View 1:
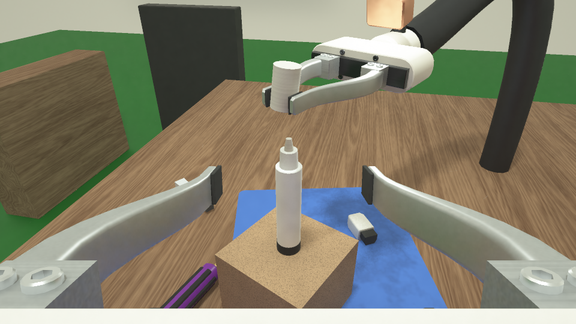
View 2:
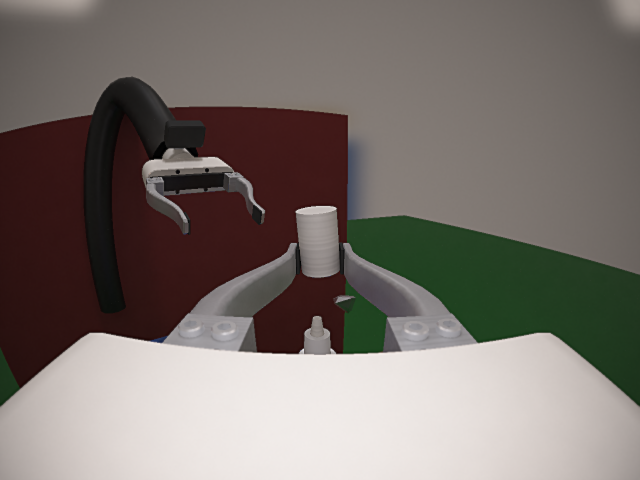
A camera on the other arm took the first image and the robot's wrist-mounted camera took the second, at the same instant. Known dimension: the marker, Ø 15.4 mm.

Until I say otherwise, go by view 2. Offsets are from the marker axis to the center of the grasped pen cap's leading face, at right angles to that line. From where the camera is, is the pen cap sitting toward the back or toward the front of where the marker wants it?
back

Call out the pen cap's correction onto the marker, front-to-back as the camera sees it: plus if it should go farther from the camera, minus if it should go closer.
-3.8 mm

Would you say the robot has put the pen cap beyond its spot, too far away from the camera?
Yes

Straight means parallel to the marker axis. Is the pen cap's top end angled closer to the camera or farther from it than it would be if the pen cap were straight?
It's angled closer to the camera.

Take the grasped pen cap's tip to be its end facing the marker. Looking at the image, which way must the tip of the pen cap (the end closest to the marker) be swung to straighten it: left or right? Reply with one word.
left

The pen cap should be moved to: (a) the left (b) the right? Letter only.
a
